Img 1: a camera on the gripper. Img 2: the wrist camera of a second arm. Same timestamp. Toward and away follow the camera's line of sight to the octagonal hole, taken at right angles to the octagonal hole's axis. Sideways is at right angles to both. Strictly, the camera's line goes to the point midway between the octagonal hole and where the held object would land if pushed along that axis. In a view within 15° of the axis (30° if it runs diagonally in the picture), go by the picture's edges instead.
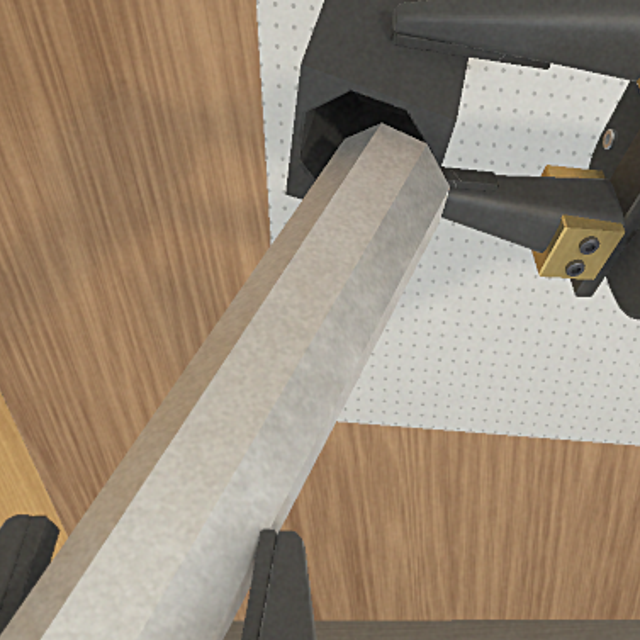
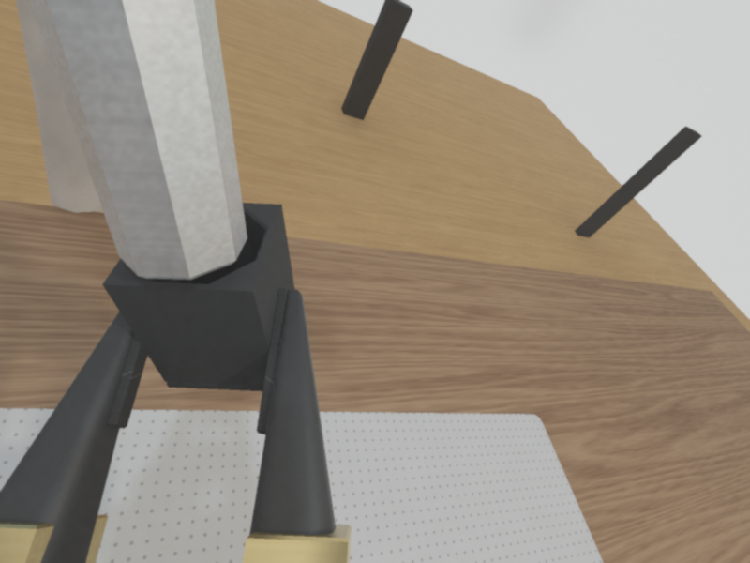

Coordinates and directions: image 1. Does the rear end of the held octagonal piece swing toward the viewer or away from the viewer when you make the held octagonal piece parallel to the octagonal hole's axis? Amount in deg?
Away, 0.7 deg
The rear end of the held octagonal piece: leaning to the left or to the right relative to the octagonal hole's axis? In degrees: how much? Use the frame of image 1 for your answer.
Left, 11.5 deg
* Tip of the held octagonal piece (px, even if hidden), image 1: [395, 179]
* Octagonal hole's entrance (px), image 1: [365, 160]
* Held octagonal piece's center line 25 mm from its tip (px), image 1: [346, 261]
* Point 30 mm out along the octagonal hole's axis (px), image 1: [334, 273]
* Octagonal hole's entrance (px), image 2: [202, 239]
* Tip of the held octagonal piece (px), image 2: [187, 252]
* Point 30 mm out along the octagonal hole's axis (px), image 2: [151, 93]
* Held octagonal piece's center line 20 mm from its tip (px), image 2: [163, 149]
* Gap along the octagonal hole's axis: 2 mm
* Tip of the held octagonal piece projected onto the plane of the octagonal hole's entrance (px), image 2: [190, 260]
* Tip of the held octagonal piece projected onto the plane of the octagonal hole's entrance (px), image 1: [397, 172]
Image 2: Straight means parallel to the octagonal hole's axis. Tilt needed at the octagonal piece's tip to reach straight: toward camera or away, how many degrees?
Away, 9.6°
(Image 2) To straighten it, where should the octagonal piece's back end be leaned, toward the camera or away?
It should be leaned toward the camera.
